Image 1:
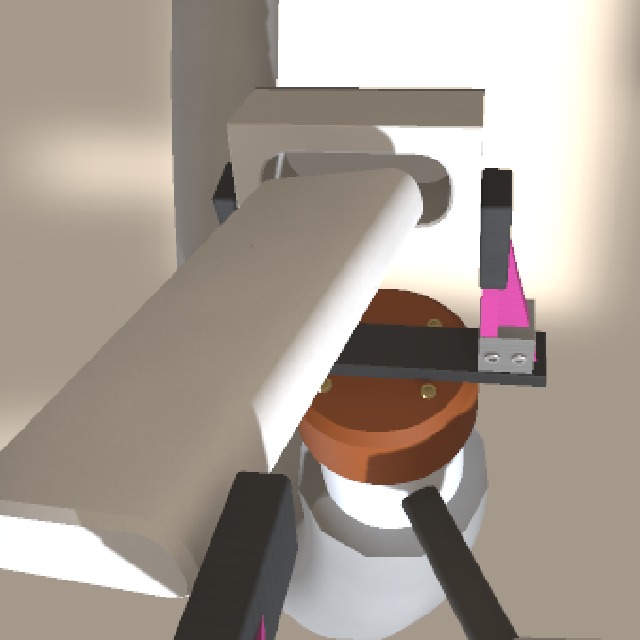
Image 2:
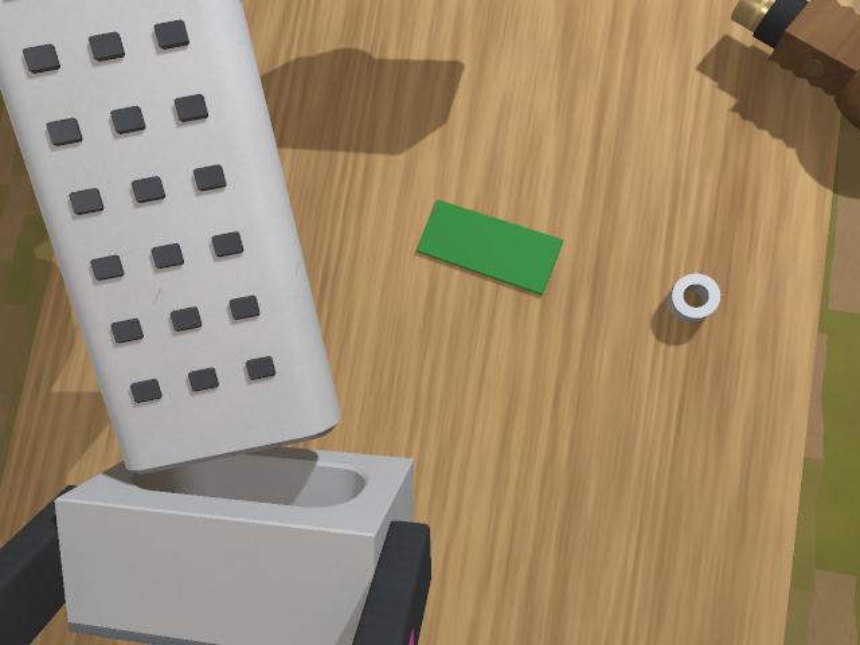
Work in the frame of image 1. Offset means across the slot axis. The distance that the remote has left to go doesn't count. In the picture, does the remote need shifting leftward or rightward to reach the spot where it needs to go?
It needs shifting rightward.

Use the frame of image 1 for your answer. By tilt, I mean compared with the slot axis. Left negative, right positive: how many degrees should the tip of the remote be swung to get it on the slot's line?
-10°

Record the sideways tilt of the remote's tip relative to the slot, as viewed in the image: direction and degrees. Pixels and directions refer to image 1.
Right, 10°

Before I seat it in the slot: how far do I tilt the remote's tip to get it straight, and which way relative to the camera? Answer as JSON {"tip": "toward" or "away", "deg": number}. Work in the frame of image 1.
{"tip": "away", "deg": 7}

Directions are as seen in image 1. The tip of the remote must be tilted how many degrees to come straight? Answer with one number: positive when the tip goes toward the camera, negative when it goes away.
-7°

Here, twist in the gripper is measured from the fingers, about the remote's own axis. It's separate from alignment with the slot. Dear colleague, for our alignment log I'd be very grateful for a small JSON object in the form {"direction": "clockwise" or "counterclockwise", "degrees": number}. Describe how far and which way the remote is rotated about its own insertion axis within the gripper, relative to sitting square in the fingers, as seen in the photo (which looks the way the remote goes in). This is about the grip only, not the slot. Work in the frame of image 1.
{"direction": "counterclockwise", "degrees": 13}

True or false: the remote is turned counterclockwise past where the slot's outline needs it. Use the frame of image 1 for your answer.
True

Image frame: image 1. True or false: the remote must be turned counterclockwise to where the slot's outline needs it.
False
